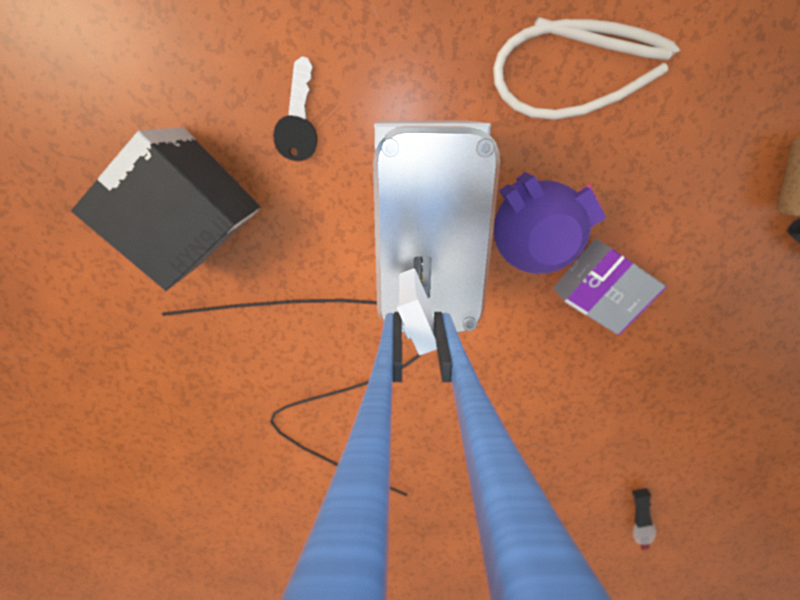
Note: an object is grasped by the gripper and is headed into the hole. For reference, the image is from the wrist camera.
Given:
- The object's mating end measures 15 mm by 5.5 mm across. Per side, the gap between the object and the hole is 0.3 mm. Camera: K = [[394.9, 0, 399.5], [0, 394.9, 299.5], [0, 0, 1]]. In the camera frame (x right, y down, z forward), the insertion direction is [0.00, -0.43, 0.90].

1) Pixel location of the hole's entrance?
[422, 277]

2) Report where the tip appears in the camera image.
[415, 290]

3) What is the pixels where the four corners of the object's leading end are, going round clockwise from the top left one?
[399, 273], [414, 267], [430, 305], [416, 311]

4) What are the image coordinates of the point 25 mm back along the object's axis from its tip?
[418, 326]

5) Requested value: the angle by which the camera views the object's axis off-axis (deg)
24°

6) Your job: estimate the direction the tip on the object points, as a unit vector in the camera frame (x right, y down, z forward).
[0.00, -0.43, 0.90]

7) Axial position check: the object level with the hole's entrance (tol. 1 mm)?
No

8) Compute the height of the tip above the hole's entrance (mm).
5.3 mm

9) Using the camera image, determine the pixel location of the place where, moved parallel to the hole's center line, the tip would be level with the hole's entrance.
[414, 283]

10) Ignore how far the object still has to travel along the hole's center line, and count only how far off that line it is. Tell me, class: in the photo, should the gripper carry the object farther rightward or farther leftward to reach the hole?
It should carry it farther rightward.

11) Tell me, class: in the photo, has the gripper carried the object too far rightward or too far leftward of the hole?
It has carried it too far leftward.

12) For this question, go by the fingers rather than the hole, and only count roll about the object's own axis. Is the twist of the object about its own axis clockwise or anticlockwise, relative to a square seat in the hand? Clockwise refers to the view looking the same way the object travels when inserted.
Anticlockwise

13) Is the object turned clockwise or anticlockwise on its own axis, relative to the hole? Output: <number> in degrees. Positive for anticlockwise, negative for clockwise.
23

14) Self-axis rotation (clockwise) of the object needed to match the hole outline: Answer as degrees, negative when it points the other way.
23

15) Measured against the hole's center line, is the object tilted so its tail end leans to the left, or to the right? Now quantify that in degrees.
0°

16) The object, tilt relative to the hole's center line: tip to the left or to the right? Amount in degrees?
0°

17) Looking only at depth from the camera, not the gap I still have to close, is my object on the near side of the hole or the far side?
It's on the far side.

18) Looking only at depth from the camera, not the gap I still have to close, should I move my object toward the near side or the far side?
Toward the near side.
